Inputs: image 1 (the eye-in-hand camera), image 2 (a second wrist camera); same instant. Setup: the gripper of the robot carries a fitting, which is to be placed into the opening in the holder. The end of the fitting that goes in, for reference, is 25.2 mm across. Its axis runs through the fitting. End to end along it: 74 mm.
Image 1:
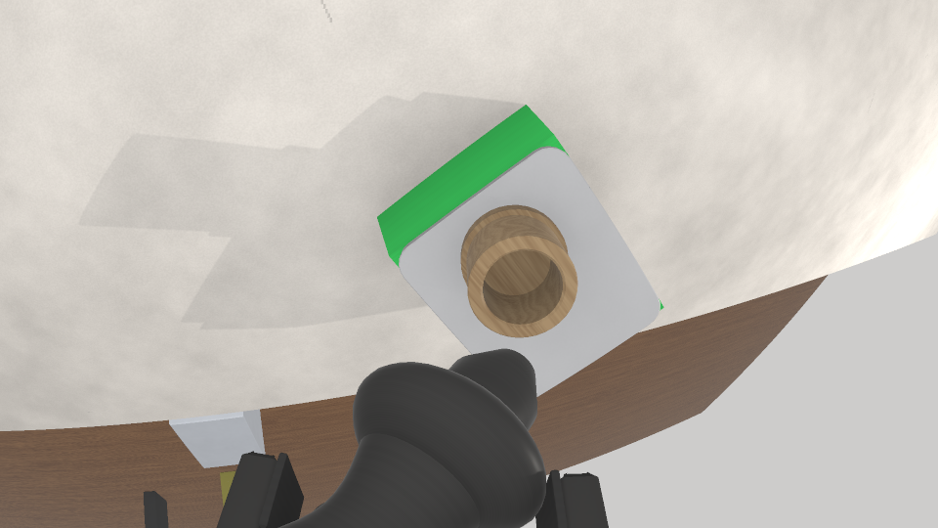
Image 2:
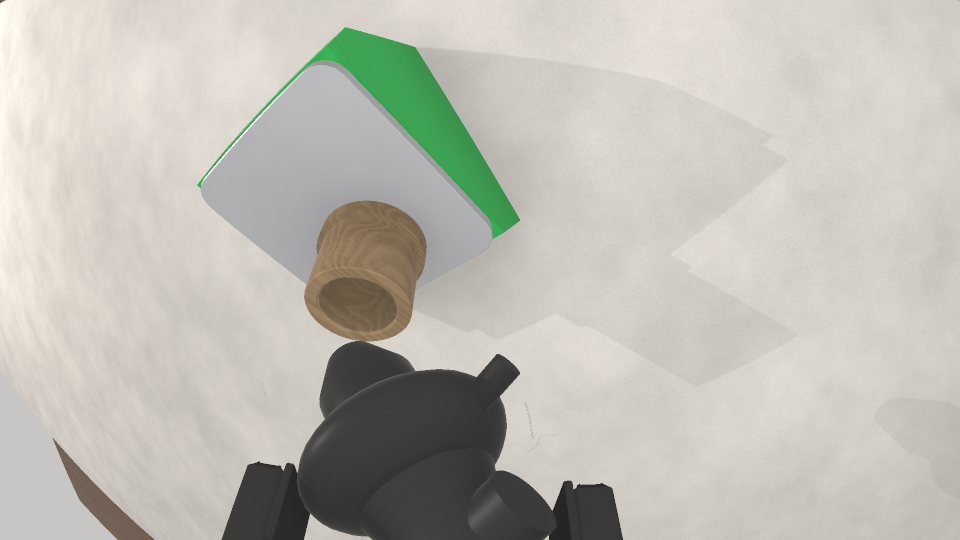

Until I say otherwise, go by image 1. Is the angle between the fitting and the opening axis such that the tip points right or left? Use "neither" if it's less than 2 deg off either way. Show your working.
Tip at (511, 370)
50 mm back along its center line: (399, 507)
If it were straight, that would be at (536, 519)
The difference has a component of 137.9 px left
At about 5.15 px/mm, that's 137.9 / 5.15 = 26.8 mm
Its tail end leans asin(26.8 / 50) = 32° that way, so its tip points right
Answer: Right
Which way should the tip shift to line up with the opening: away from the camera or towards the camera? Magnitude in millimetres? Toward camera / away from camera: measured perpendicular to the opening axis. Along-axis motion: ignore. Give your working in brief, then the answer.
Image 1: tip at (511, 370), opening at (523, 289)
Image 2: tip at (352, 362), opening at (357, 307)
Let g be the gap along the axis, d the offset away from image 1's camera, and s the offset to the right in image 1
s ≈ -8.5 mm
In image 1 it looks 19.8 mm out along the axis: 0.43 g + 0.9 d + 0.06 s = 19.8
In image 2 it looks 14.0 mm out along the axis: 0.76 g - 0.54 d + 0.36 s = 14.0
Solving: g = 28.7 mm, d = 8.8 mm
Answer: 8.8 mm towards
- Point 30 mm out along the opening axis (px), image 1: (537, 338)
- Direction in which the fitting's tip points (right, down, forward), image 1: [0.51, -0.41, 0.75]
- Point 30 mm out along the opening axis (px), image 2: (338, 387)
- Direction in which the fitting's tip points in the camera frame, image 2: [-0.52, -0.50, 0.69]
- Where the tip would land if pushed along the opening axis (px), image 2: (370, 284)
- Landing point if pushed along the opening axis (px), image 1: (503, 320)
